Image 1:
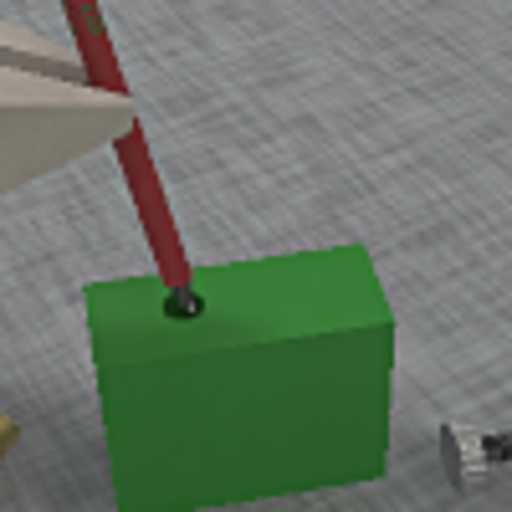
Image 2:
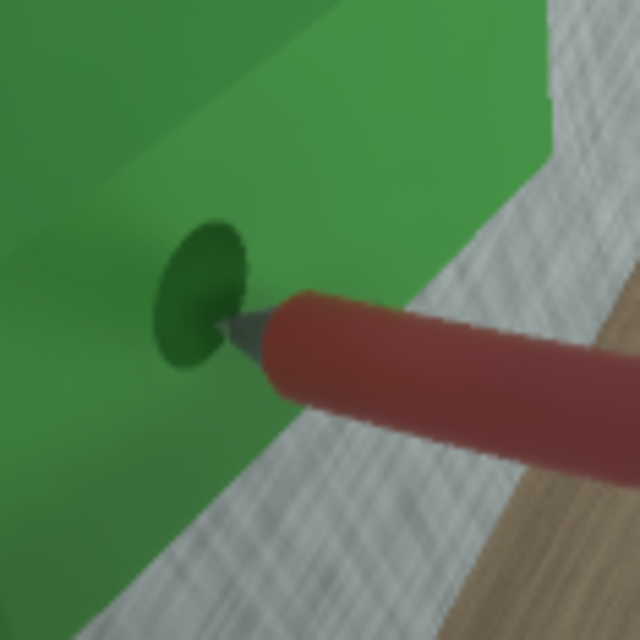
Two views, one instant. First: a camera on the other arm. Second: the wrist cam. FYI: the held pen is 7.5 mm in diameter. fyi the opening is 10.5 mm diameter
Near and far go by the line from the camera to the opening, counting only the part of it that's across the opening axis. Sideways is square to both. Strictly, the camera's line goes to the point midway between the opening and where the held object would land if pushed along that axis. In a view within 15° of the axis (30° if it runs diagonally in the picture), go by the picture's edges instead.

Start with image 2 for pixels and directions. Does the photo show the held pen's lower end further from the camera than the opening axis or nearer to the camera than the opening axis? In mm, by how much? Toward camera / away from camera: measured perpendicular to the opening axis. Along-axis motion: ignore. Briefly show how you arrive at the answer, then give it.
Image 2: leading end at (220, 324), opening at (201, 295)
Image 1: leading end at (190, 312), opening at (183, 305)
Let g be the gap along the axis, d the offset away from image 2's camera, and s the offset downward in image 2
s ≈ 1.4 mm
In image 2 it looks 1.8 mm out along the axis: 0.85 g + 0.52 d = 1.8
In image 1 it looks -1.8 mm out along the axis: 0.73 g - 0.44 d - 0.52 s = -1.8
Solving: g = 0.3 mm, d = 3.0 mm
Final answer: further, 3.0 mm

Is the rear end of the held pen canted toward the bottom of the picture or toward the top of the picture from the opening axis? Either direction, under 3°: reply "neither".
up

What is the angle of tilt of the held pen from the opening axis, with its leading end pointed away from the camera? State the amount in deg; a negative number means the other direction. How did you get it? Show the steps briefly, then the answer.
If it were straight, the held pen would be seen about 59° from end-on
It's seen about 38° from end-on
Its rear end leans 59 - 38 = 21° nearer to the camera, so its leading end points further from the camera
Final answer: 21
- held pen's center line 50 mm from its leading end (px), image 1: (121, 122)
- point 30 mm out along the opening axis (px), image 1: (174, 208)
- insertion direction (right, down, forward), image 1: [0.03, 0.73, 0.69]
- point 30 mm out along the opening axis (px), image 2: (617, 443)
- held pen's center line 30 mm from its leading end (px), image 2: (546, 403)
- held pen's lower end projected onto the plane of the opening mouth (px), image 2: (217, 323)
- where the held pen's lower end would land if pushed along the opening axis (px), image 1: (190, 313)

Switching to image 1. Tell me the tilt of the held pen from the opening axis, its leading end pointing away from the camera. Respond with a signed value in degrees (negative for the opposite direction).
-18
